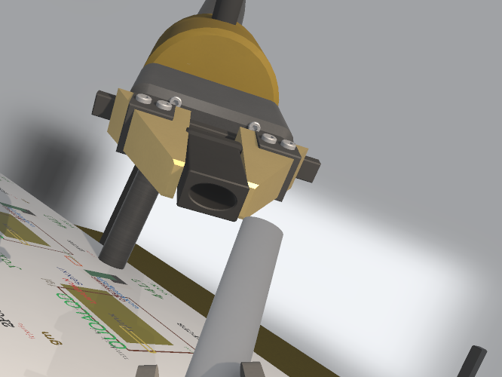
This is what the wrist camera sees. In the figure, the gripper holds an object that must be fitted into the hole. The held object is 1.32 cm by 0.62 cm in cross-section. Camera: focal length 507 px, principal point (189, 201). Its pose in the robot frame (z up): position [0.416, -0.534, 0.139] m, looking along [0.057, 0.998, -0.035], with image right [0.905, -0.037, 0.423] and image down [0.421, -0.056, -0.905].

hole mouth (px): (212, 197)
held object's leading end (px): (262, 227)
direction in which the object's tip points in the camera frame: [0.30, -0.56, 0.77]
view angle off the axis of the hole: 26 degrees
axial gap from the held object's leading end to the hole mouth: 5 mm
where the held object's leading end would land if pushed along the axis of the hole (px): (260, 219)
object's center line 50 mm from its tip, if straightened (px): (294, 341)

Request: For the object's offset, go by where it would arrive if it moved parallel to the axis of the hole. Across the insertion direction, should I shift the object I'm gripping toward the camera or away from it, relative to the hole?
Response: I should shift it toward the camera.

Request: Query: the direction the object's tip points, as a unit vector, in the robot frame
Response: [0.08, 0.79, 0.61]

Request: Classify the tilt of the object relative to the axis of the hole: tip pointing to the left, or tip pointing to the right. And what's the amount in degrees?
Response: right, 20 degrees

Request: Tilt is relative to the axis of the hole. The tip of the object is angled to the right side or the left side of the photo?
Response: It is angled to the right side.

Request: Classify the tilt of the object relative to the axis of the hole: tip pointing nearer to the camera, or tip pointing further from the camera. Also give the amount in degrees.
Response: nearer, 6 degrees

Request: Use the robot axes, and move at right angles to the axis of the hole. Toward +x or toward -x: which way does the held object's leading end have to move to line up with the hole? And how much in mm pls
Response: -x, 17 mm

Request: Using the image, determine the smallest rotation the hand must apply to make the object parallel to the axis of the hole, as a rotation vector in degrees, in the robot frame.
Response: [-16, -7, 11]

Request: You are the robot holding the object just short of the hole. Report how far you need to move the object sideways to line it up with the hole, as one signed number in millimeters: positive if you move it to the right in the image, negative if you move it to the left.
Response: -13 mm

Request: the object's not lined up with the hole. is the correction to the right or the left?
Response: to the left

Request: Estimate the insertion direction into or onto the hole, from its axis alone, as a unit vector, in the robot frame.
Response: [-0.15, 0.92, 0.37]

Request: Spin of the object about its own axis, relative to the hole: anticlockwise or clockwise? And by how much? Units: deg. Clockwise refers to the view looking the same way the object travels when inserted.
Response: 0 degrees
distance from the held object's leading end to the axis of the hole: 17 mm
